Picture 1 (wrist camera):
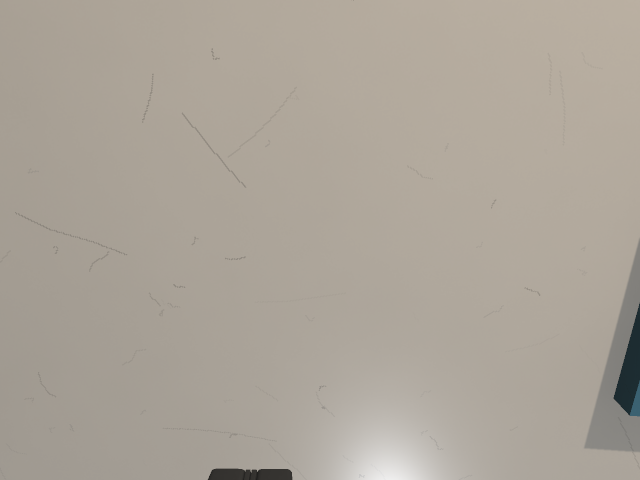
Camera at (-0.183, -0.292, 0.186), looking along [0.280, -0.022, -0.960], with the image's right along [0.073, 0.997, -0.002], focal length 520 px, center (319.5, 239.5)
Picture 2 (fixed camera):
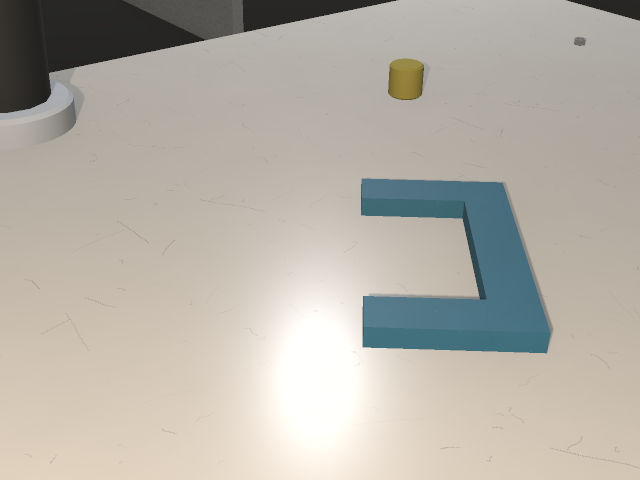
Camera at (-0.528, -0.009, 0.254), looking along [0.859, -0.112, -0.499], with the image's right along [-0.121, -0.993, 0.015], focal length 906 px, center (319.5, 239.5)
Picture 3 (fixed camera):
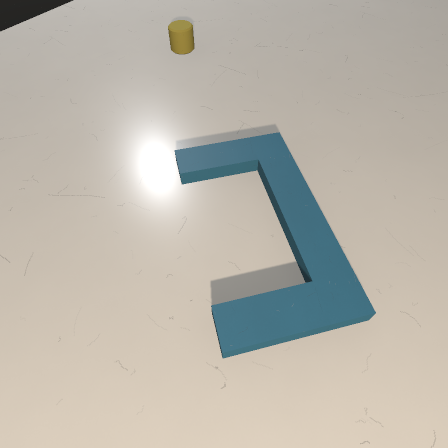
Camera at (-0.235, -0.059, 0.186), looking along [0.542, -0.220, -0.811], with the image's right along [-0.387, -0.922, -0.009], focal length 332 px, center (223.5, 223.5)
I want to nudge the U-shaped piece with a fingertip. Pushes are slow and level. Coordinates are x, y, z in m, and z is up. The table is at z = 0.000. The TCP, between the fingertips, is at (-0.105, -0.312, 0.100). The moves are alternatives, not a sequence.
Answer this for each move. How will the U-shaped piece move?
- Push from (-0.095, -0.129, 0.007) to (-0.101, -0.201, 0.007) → It slides, and turns clockwise by about 30° (seen from above).
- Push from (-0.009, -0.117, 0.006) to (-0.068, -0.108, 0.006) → It slides, and turns counterclockwise by about 10° (seen from above).
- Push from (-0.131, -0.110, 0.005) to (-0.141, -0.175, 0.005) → It slides, and turns counterclockwise by about 15° (seen from above).
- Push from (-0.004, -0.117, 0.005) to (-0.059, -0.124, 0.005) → It slides along with almost no turn.
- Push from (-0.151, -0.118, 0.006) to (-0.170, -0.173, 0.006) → It slides, and turns counterclockwise by about 25° (seen from above).
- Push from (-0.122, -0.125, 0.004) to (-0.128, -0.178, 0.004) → It slides along with almost no turn.
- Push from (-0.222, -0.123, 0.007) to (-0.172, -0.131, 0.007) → It slides along with almost no turn.
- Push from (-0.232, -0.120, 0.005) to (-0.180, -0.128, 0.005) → It slides along with almost no turn.
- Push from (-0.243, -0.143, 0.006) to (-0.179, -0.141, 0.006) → It slides along with almost no turn.
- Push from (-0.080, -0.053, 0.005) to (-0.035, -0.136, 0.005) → It slides, and turns clockwise by about 25° (seen from above).
